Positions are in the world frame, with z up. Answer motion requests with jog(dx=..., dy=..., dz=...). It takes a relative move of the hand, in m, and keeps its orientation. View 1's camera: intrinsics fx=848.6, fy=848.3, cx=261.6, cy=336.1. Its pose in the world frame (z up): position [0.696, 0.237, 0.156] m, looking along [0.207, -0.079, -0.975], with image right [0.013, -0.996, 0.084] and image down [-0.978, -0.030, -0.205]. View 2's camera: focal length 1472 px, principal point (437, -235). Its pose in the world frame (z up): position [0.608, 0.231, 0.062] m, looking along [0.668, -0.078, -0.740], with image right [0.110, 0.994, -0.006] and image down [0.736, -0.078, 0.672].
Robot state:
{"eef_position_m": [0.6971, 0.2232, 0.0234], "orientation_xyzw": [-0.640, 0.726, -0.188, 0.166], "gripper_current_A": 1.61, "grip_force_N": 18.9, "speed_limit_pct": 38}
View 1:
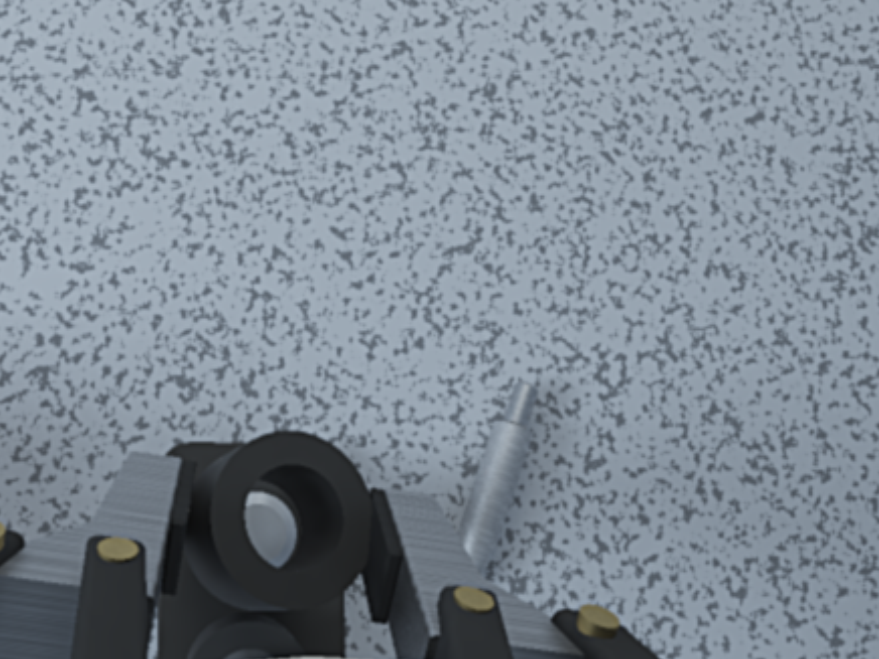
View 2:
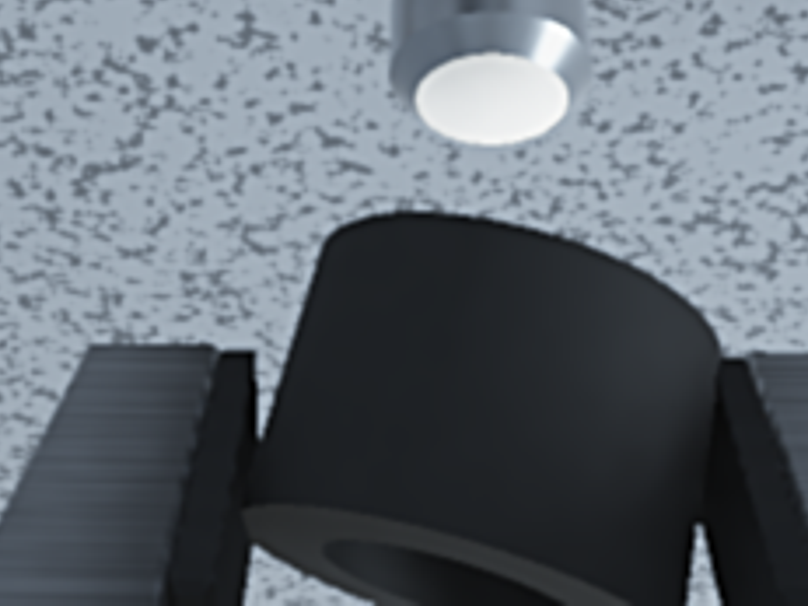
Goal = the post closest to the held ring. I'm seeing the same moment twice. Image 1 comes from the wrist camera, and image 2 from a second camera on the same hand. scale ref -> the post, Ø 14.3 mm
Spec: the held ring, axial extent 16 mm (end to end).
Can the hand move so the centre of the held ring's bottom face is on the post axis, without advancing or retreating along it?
jog(dx=-0.0011, dy=-0.0011, dz=0.0000)
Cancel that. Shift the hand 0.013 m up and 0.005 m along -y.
jog(dx=0.0000, dy=-0.0050, dz=0.0130)
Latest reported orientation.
[-0.640, 0.726, -0.188, 0.166]
